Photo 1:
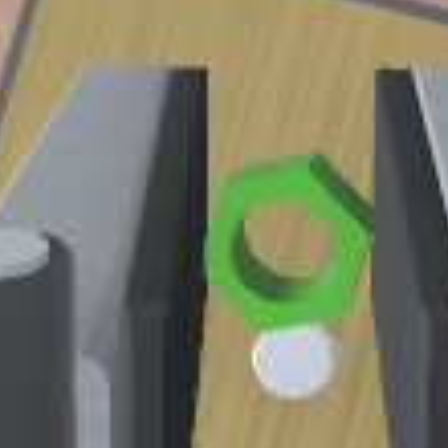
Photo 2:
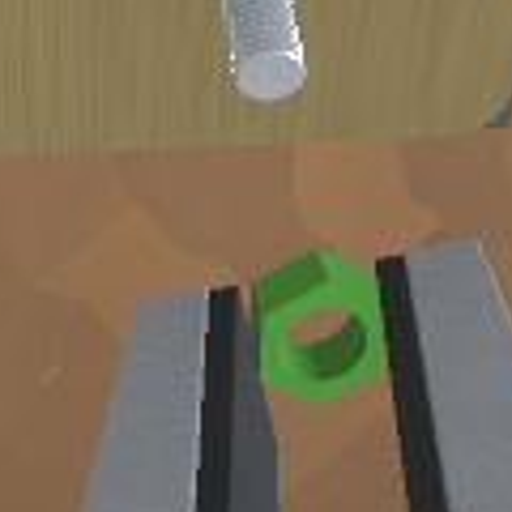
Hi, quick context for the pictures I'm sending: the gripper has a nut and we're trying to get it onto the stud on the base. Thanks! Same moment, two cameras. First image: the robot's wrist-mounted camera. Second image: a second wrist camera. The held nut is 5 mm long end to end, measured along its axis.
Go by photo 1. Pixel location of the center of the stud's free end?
[293, 358]

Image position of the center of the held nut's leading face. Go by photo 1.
[295, 228]

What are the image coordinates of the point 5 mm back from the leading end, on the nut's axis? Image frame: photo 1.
[283, 251]

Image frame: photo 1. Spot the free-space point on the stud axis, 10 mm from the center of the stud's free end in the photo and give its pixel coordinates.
[289, 361]

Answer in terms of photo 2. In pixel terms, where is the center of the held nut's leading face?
[310, 307]

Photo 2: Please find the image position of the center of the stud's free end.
[270, 77]

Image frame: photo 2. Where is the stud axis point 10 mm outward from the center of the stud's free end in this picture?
[286, 169]

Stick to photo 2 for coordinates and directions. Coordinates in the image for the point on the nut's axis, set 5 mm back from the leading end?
[324, 343]

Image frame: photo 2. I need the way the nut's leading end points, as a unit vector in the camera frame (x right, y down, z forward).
[-0.22, -0.44, 0.87]

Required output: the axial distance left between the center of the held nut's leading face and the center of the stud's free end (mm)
17.0 mm

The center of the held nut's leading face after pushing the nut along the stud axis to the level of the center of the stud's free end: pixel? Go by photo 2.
[282, 146]

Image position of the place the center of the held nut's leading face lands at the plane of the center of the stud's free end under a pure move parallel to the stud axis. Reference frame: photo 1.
[302, 239]

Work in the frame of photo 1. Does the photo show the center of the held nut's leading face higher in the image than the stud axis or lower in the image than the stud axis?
Higher

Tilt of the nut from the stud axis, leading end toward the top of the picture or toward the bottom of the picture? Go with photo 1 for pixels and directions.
Up

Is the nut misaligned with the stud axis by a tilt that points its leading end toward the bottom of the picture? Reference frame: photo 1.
No

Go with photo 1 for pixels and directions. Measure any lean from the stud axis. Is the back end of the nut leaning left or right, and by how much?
Left, 7°

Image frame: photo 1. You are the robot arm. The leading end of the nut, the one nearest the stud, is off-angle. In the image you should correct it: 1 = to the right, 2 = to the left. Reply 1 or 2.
2

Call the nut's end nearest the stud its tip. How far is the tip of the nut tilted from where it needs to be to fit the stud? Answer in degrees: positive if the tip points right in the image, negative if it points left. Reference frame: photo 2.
-6°
